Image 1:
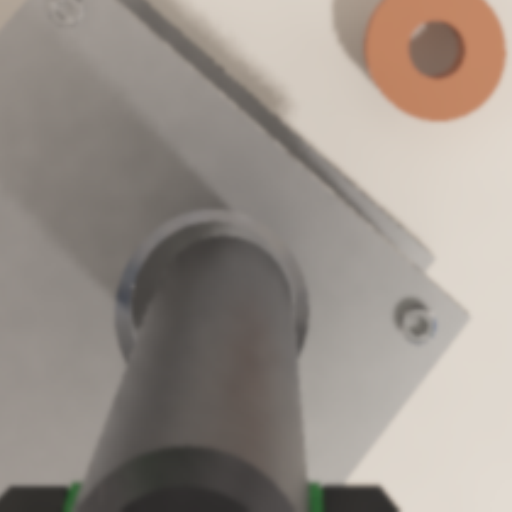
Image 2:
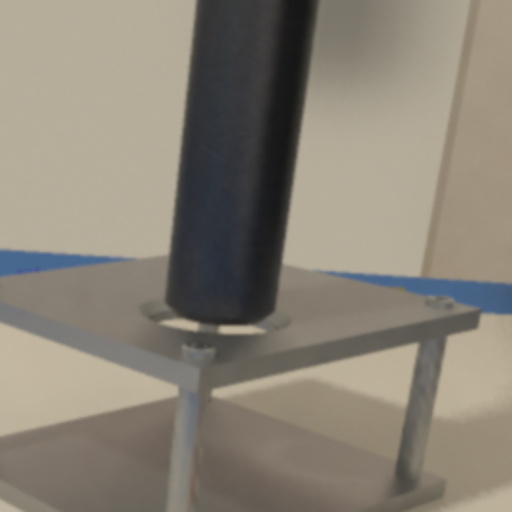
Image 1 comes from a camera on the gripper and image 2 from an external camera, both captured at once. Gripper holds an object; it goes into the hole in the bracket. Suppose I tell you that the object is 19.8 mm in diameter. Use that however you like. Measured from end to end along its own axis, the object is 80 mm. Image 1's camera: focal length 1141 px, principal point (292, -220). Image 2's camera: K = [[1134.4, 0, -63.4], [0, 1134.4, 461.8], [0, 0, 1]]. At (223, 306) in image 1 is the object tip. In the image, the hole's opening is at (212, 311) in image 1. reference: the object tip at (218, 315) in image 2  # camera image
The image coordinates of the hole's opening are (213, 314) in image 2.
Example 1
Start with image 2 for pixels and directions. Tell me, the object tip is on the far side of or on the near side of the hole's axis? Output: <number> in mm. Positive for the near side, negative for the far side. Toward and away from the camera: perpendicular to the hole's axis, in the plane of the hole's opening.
1.6

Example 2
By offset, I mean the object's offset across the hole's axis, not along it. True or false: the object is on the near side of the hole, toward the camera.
True

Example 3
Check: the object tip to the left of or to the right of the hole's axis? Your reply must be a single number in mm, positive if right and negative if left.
0.8

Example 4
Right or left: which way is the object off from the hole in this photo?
It's off to the right.
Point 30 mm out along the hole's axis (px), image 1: (198, 384)
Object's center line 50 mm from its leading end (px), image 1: (204, 444)
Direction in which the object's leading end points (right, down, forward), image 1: [-0.02, 0.18, 0.98]
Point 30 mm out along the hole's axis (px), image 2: (233, 145)
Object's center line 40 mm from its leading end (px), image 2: (246, 84)
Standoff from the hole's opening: 0.2 mm
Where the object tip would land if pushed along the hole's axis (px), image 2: (217, 316)
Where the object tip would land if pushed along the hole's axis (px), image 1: (223, 305)
